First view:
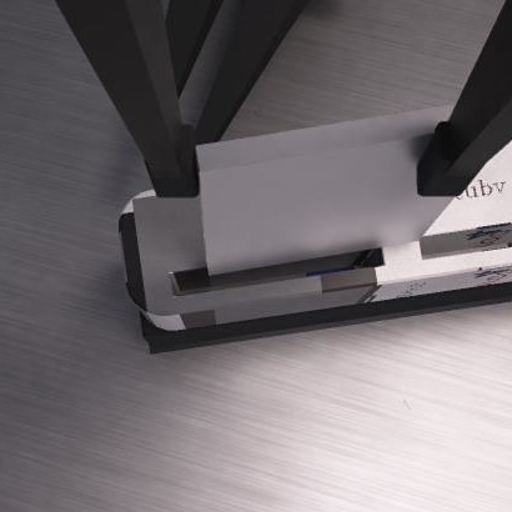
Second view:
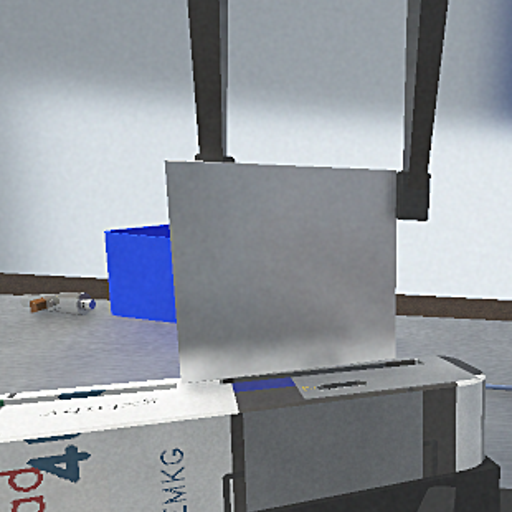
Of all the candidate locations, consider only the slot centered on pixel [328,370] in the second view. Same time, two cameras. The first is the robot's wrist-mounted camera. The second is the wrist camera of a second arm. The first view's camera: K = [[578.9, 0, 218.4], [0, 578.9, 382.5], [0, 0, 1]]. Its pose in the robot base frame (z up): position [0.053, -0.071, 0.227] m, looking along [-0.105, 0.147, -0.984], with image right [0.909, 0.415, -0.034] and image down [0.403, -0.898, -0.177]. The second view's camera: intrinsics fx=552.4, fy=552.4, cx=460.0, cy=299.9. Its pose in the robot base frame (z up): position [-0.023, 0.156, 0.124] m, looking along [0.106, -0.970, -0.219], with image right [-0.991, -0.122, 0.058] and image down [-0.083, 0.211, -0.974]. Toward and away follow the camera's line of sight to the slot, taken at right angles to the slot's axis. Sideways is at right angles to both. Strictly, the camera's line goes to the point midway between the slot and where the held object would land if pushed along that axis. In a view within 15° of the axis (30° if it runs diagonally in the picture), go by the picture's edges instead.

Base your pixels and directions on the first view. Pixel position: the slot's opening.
[277, 269]
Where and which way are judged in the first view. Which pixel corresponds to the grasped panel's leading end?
[311, 249]
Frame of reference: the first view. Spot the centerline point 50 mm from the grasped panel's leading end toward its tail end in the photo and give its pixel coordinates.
[346, 161]
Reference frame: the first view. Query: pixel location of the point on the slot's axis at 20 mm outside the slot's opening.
[283, 249]
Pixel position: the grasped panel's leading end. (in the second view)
[295, 367]
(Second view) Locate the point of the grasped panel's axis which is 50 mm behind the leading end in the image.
[290, 203]
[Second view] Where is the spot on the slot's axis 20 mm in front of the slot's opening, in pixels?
[327, 309]
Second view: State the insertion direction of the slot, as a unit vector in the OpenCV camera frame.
[-0.01, 0.99, 0.12]
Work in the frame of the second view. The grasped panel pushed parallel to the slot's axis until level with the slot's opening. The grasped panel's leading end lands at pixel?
[295, 376]
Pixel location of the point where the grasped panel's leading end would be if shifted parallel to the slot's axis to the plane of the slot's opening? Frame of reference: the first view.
[310, 252]
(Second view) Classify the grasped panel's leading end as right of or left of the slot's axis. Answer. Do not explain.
Left
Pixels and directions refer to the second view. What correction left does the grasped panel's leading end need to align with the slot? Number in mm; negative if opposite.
-10.0
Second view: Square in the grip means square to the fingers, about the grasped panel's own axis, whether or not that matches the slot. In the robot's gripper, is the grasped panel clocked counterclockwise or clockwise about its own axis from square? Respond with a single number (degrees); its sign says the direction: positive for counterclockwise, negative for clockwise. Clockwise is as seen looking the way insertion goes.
10.7
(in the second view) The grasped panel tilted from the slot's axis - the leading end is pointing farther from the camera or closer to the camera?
Farther
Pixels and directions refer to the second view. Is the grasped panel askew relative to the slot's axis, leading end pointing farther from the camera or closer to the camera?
Farther
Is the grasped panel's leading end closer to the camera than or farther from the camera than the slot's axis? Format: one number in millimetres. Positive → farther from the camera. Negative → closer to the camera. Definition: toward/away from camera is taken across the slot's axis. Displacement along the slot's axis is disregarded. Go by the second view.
-5.5
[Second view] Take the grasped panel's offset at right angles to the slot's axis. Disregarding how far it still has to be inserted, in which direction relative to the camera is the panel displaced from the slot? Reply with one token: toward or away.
toward
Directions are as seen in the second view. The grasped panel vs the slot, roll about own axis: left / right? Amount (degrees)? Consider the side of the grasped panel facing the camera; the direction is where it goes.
Right, 1.3°
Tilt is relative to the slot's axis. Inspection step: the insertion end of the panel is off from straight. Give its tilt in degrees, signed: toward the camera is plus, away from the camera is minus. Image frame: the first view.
4.1°
